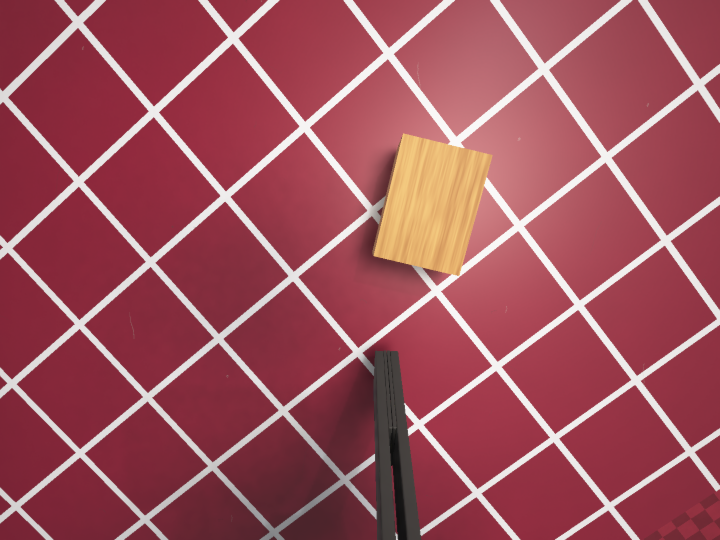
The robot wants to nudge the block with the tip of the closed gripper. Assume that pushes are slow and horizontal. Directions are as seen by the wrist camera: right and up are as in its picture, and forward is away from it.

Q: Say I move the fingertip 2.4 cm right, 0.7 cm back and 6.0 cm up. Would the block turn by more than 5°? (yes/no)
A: yes

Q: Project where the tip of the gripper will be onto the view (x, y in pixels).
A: (446, 223)

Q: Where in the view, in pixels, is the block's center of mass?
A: (426, 208)
